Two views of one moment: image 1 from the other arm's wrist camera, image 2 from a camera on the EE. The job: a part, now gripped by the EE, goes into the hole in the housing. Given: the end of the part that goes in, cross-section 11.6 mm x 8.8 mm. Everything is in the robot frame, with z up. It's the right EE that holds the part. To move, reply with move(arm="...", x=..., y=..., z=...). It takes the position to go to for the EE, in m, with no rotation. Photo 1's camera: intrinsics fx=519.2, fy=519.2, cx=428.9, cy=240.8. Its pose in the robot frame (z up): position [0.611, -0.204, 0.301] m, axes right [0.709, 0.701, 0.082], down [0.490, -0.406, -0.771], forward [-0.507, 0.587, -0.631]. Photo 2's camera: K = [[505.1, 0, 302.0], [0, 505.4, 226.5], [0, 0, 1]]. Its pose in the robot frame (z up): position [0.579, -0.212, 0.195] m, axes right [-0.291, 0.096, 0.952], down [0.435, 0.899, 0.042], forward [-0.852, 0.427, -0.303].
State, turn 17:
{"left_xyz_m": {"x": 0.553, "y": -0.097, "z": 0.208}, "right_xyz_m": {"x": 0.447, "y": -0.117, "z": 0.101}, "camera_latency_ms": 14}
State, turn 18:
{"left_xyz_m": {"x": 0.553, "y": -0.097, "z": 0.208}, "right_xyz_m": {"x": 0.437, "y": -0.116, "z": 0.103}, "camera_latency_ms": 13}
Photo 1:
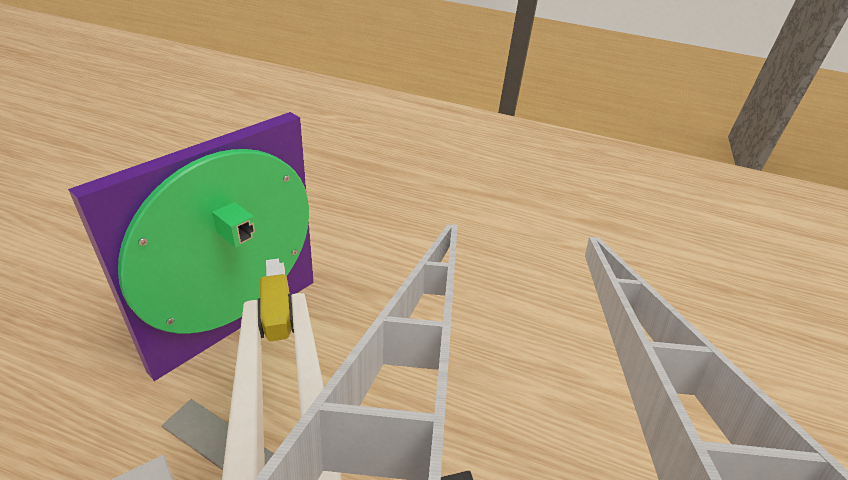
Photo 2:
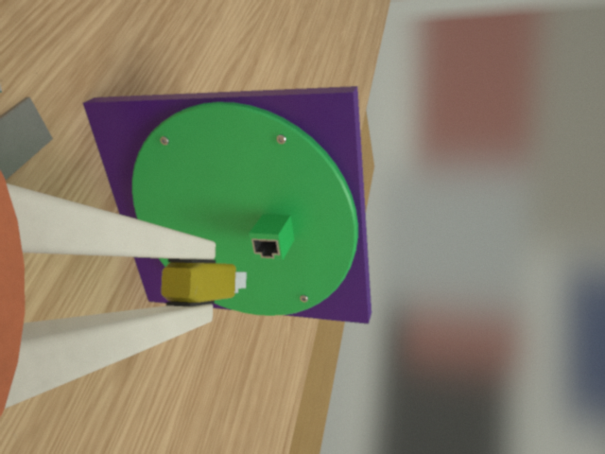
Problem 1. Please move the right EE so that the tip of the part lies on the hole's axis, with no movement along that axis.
move(arm="right", x=0.437, y=-0.110, z=0.104)
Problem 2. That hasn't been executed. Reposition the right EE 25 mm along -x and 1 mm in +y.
move(arm="right", x=0.412, y=-0.115, z=0.103)
